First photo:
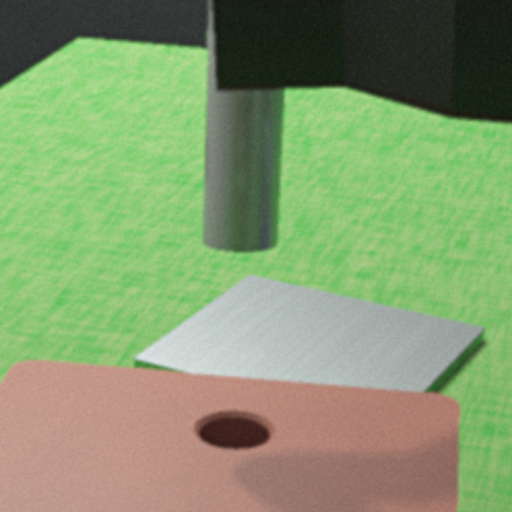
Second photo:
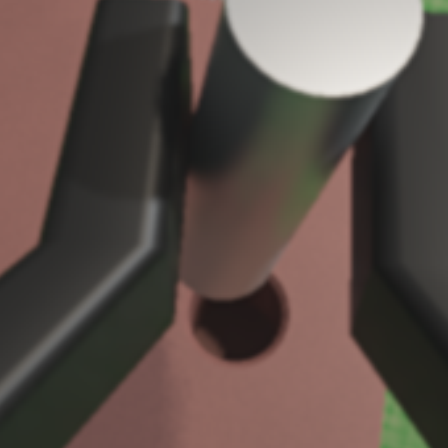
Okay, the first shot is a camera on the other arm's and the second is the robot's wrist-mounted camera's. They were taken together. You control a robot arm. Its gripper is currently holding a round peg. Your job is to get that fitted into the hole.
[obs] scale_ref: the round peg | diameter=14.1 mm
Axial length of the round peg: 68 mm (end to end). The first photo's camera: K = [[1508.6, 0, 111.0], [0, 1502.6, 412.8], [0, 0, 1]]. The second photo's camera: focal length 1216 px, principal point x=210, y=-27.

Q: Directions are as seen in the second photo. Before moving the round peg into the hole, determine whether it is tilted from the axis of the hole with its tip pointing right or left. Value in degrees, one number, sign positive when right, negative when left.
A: -7

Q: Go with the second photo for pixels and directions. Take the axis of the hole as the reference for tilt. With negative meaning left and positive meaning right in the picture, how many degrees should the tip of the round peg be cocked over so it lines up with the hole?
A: 7°

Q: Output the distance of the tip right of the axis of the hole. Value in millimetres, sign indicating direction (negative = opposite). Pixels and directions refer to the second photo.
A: -2

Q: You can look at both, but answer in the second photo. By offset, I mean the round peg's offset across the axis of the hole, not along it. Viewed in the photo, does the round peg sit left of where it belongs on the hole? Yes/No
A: Yes
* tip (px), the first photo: x=239, y=242
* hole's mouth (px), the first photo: x=234, y=429
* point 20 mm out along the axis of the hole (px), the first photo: x=237, y=338
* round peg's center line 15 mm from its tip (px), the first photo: x=243, y=162
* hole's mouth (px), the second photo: x=235, y=312
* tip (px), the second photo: x=221, y=240
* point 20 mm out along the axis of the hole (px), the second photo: x=235, y=281
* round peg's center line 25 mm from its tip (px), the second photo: x=247, y=179
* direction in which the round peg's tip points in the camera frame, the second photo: [-0.10, 0.44, 0.89]
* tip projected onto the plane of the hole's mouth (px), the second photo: x=223, y=311
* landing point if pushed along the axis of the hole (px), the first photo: x=234, y=434
